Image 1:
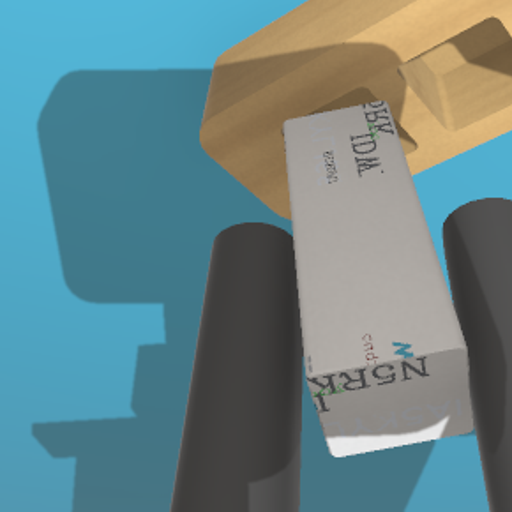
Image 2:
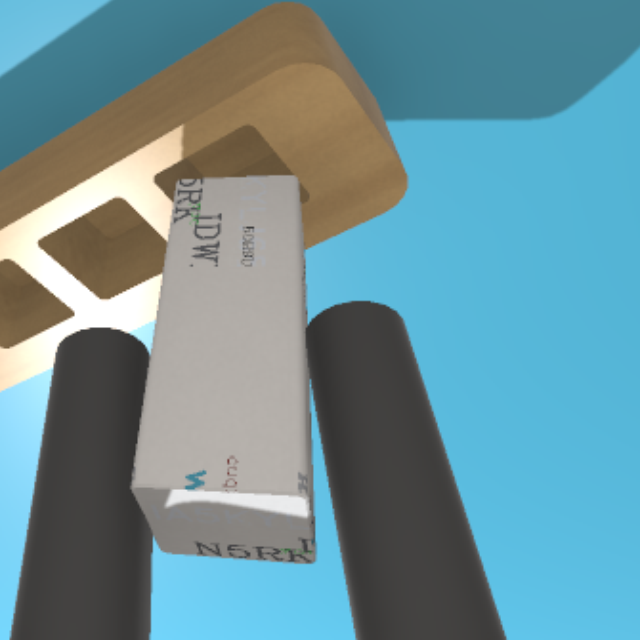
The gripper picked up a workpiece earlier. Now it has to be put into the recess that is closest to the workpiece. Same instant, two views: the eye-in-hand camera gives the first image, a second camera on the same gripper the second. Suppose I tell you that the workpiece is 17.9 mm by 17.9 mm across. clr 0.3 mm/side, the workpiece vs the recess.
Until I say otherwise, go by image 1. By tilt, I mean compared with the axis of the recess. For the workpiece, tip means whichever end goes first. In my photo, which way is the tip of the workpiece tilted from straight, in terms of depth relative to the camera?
Away from the camera
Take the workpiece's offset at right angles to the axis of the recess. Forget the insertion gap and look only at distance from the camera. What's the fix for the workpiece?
Move it away from the camera.
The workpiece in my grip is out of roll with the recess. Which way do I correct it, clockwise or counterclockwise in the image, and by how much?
Counterclockwise, by 26.1°.
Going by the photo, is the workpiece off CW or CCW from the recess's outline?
It's off 26.1° CW.
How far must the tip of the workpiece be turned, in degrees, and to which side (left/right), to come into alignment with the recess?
6.4 degrees, right
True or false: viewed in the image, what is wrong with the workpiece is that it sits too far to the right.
False
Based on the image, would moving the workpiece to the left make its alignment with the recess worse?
Yes
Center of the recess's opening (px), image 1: (349, 139)
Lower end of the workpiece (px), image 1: (342, 149)
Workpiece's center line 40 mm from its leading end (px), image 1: (387, 369)
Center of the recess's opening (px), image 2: (232, 188)
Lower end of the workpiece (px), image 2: (242, 217)
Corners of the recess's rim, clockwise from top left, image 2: (149, 177), (250, 121), (313, 198), (215, 246)
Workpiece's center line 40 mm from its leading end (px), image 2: (228, 484)
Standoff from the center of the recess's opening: 4.5 mm
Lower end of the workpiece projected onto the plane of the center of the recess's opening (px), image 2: (240, 197)
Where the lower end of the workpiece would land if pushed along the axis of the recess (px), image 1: (342, 131)
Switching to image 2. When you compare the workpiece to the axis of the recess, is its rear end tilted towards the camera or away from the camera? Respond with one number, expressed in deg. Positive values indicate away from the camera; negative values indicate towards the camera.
4.1
